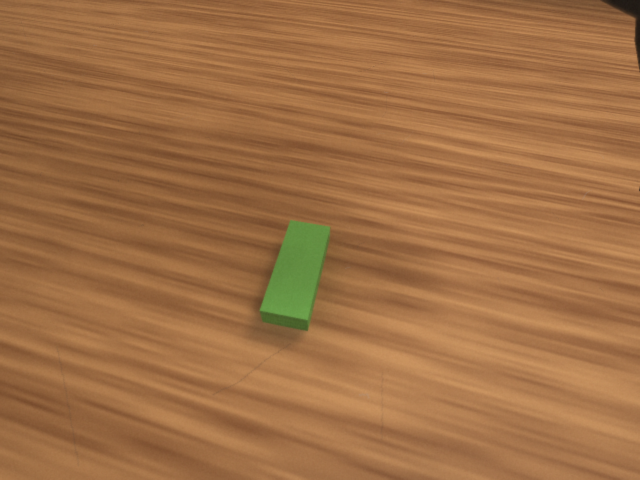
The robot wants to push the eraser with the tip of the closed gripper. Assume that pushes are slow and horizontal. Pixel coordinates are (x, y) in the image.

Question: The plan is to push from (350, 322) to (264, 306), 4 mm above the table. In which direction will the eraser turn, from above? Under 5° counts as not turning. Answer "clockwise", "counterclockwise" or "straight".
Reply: clockwise
